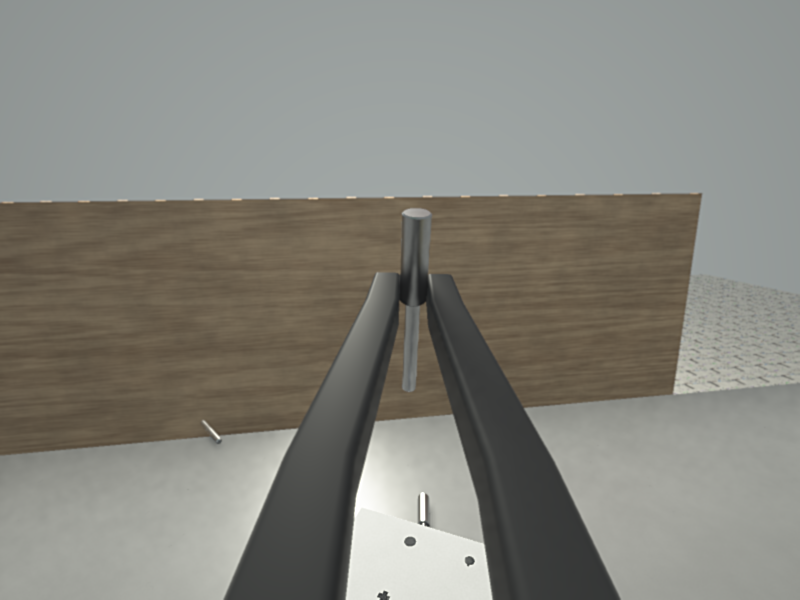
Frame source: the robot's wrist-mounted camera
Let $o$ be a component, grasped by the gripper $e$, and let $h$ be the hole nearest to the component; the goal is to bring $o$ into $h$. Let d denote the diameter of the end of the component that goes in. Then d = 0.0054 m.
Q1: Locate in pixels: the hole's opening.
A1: [410, 541]

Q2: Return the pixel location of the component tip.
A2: [408, 388]

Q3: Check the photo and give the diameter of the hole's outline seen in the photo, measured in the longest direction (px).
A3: 12

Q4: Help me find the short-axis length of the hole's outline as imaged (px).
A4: 10

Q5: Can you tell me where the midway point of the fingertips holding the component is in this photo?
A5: [413, 287]

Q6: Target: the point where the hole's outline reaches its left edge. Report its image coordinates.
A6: [404, 541]

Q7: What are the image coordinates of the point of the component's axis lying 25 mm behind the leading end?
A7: [411, 336]

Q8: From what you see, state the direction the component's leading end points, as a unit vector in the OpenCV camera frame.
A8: [-0.03, 0.87, 0.50]

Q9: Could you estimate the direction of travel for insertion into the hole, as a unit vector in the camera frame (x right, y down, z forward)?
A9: [0.05, 0.94, 0.32]

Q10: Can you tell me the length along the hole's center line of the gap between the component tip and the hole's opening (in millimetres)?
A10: 79.3

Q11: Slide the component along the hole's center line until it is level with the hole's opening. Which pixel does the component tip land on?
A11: [416, 541]

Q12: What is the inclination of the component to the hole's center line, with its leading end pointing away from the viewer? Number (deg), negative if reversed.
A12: 11

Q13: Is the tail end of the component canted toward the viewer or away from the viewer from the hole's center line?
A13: toward

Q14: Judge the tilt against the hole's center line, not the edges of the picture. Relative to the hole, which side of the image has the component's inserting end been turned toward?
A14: Left

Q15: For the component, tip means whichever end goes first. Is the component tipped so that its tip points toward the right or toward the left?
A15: Its tip points toward the left.

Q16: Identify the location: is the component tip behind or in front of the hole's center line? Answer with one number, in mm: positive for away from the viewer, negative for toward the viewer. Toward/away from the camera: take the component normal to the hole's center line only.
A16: -0.1

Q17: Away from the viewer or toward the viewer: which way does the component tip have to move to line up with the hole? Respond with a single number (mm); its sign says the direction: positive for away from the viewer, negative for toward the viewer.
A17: 0.1
